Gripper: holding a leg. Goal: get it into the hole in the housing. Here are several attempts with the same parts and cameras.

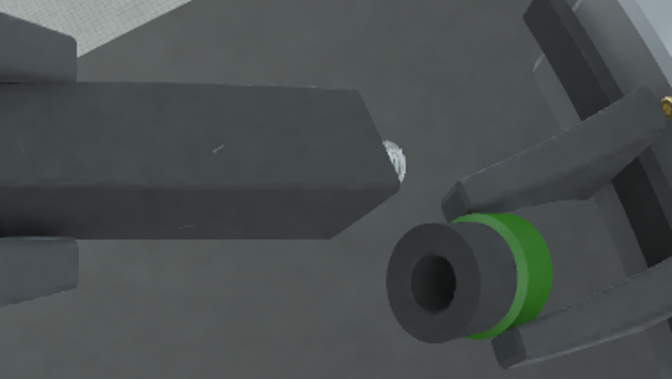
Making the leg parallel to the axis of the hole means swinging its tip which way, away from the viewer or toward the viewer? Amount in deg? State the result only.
0°
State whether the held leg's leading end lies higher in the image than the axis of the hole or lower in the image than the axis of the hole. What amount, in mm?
21.9 mm higher
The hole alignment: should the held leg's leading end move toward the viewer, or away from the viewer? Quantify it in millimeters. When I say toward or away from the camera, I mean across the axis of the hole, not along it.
9.8 mm toward

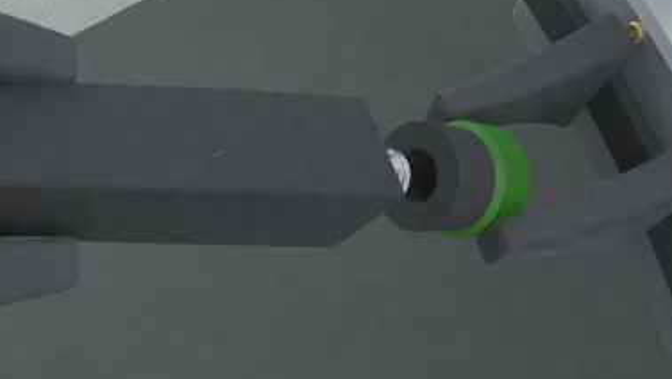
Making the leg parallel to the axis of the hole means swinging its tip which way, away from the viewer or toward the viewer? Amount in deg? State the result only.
0°
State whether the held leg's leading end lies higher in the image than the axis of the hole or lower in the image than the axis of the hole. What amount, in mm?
0.0 mm
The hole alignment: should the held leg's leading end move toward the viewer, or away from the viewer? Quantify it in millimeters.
0.0 mm

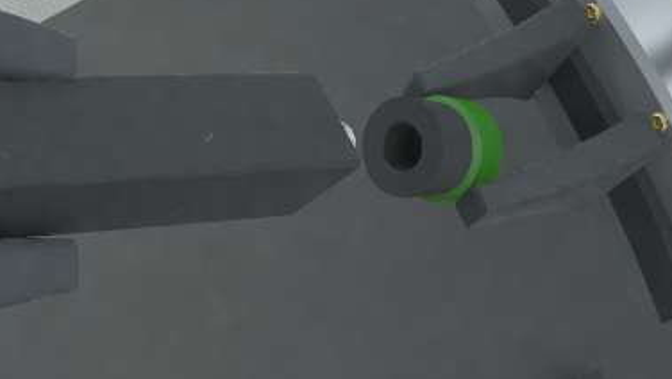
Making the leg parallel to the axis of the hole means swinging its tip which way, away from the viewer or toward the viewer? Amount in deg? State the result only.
7° toward
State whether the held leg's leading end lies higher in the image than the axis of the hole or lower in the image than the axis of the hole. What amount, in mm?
0.2 mm higher
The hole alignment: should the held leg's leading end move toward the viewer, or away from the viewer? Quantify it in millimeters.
4.8 mm toward

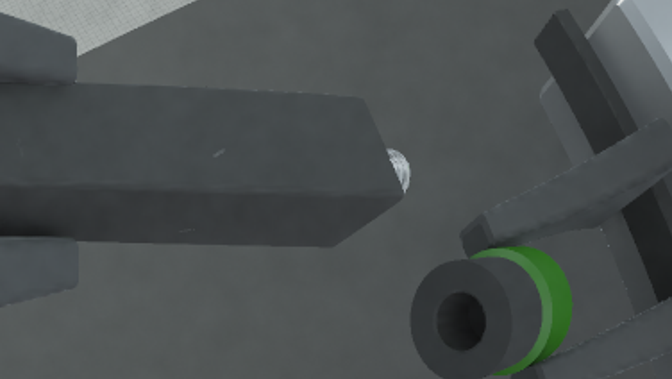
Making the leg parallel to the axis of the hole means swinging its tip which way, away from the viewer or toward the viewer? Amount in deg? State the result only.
4° away
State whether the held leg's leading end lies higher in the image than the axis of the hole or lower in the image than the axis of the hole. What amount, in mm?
27.6 mm higher
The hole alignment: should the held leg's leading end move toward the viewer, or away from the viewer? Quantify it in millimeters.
13.4 mm toward
